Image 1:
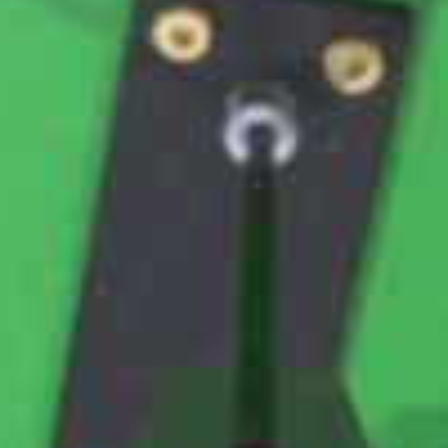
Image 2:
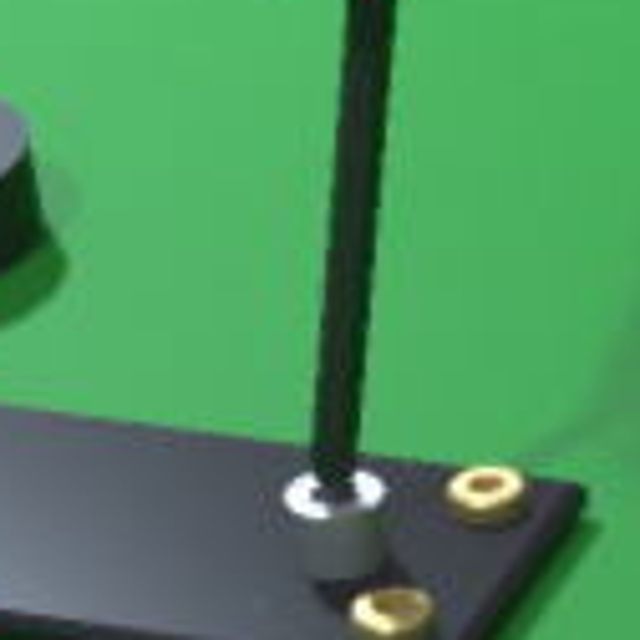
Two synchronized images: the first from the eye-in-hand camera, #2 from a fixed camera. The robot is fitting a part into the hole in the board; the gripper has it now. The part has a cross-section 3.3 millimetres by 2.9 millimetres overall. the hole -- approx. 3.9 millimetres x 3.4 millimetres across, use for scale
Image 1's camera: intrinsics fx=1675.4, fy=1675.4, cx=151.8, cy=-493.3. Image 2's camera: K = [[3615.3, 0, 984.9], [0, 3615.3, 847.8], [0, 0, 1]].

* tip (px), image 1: (260, 145)
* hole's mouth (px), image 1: (260, 137)
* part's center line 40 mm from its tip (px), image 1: (255, 386)
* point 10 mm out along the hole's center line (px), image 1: (259, 203)
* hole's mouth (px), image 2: (334, 493)
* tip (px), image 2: (331, 477)
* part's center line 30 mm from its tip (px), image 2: (365, 78)
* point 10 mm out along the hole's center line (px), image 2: (318, 364)
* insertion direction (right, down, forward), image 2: [0.01, 0.82, 0.58]
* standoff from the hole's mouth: 1.3 mm
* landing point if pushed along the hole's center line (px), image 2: (333, 493)
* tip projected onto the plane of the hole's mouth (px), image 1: (260, 137)
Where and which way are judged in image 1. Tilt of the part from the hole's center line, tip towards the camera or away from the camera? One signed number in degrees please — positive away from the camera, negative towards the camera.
11
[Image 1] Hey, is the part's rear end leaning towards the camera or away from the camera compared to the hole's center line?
towards
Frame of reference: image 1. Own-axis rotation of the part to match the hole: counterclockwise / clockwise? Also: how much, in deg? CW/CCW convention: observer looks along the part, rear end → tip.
Hard to tell from this view: somewhere between 15° clockwise and 17° counterclockwise. A closer look or another angle would help.
